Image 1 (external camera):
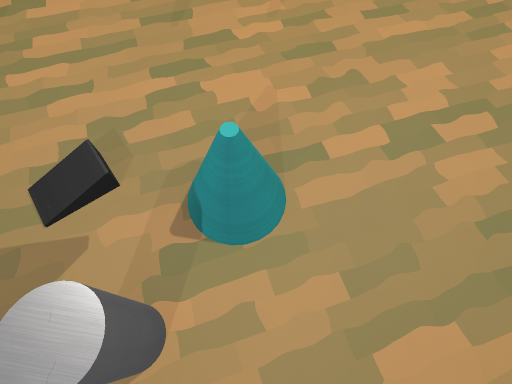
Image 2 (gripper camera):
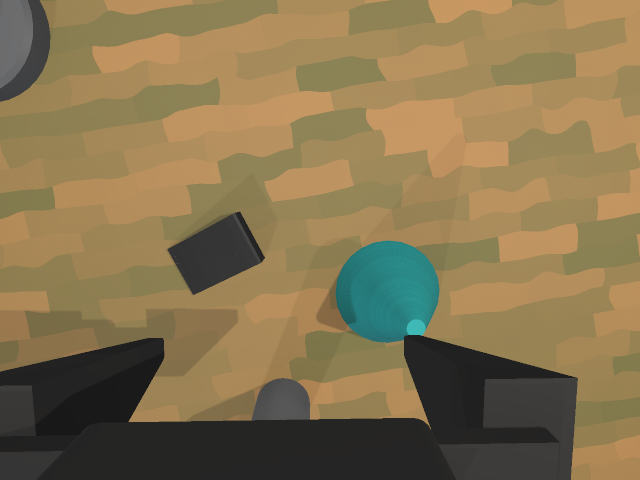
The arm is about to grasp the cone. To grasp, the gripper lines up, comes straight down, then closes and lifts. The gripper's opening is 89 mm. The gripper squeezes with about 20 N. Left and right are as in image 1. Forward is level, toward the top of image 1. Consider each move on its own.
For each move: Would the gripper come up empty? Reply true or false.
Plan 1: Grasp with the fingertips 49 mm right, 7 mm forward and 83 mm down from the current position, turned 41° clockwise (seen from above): false
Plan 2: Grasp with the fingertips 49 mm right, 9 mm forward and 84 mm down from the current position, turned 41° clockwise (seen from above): false
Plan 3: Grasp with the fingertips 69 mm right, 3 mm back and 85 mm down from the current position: false
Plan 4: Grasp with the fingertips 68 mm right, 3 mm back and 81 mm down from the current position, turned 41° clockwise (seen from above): false
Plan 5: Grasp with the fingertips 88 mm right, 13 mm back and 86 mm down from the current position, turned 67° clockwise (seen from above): true
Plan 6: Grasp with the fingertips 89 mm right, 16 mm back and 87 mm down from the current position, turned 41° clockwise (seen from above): false
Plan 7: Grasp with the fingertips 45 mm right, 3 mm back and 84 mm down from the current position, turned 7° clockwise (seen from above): false
